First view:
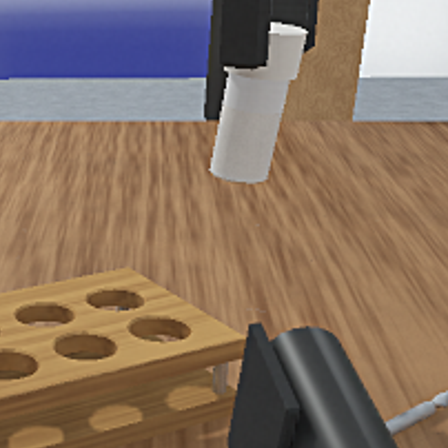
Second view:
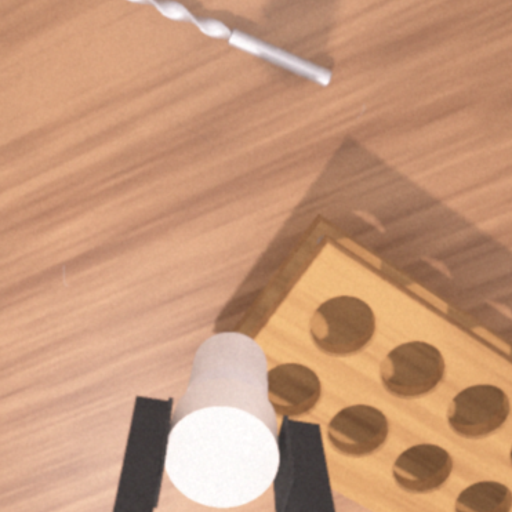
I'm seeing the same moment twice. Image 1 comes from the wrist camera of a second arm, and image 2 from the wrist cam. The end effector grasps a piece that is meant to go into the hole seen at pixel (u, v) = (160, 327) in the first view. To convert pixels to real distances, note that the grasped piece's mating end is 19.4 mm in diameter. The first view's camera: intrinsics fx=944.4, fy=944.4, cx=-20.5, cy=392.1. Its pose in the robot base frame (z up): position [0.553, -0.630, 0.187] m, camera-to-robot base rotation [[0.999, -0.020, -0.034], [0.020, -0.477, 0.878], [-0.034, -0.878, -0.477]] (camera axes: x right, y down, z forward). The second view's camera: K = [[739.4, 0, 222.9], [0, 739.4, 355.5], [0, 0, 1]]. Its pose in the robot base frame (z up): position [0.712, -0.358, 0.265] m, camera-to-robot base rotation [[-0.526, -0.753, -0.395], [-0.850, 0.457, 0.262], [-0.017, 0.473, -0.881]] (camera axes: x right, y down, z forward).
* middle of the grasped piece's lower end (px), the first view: (237, 176)
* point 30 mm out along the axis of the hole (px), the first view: (165, 244)
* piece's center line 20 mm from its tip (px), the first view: (250, 117)
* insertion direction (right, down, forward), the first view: [0.03, 0.88, 0.48]
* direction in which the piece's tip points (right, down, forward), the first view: [-0.07, 0.86, 0.50]
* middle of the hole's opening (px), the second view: (343, 326)
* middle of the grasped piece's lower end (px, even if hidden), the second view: (230, 365)
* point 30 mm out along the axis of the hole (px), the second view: (356, 372)
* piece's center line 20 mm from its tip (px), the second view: (227, 397)
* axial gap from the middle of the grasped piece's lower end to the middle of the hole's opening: 45.0 mm
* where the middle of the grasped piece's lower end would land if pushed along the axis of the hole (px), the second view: (231, 296)
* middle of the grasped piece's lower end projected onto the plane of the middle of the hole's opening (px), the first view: (226, 297)

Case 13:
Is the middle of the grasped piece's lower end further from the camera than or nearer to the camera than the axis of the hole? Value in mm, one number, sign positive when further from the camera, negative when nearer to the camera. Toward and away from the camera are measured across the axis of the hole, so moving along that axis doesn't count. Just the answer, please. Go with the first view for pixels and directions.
30.5

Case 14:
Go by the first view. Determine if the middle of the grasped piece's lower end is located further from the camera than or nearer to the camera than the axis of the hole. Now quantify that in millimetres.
30.5 mm further

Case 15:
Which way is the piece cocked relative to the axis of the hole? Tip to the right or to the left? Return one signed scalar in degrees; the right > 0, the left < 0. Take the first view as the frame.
-6

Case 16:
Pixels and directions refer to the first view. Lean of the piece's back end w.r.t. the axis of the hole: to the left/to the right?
right

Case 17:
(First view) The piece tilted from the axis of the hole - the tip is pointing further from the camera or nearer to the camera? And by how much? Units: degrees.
0°

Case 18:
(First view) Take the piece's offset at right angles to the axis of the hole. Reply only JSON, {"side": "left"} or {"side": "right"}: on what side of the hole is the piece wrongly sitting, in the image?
{"side": "right"}

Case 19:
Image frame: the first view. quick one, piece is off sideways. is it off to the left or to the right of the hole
to the right

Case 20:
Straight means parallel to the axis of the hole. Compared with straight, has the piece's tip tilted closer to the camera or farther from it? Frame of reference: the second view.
Farther from the camera.

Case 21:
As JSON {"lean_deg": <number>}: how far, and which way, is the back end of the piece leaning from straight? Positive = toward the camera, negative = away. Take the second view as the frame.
{"lean_deg": 6}

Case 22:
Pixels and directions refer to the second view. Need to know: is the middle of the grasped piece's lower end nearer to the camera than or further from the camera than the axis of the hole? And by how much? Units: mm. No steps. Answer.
16.1 mm nearer

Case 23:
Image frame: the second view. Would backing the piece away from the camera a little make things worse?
No
